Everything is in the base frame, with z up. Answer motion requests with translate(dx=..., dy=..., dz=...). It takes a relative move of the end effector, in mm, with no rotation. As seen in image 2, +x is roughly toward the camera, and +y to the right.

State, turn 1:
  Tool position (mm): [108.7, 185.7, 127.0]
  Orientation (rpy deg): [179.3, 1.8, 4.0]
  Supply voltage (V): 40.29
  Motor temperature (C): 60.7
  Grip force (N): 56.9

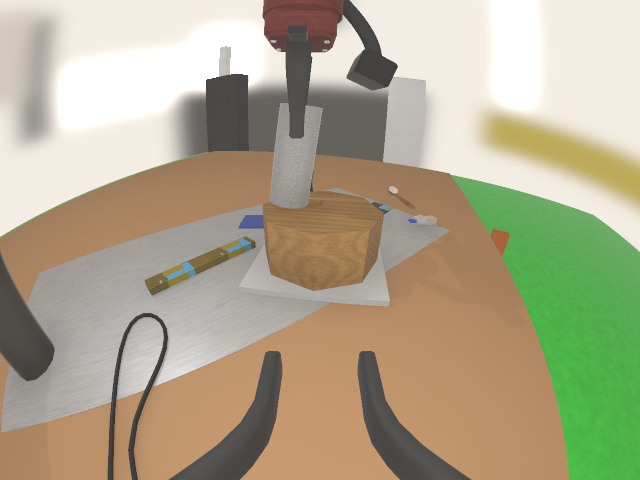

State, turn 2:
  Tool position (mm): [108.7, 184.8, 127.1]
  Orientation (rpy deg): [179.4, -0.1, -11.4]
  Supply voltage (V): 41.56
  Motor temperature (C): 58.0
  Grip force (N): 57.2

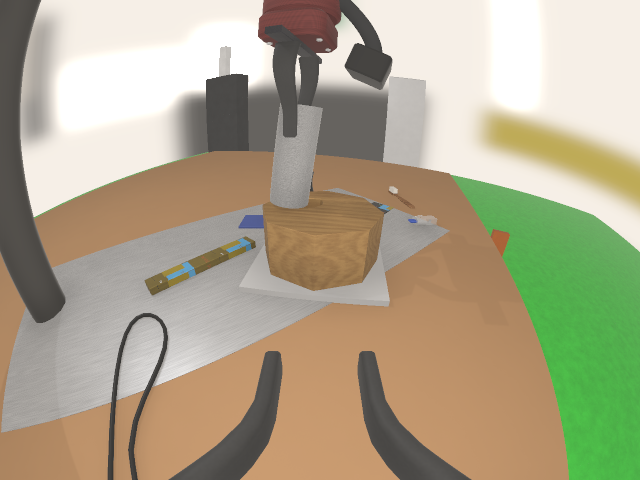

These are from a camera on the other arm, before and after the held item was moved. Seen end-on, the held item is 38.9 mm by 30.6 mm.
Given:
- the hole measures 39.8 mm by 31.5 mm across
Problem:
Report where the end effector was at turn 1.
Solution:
[108.7, 185.7, 127.0]

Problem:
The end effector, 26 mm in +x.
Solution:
translate(dx=26.0, dy=0.0, dz=0.0)

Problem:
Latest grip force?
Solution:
57.2 N
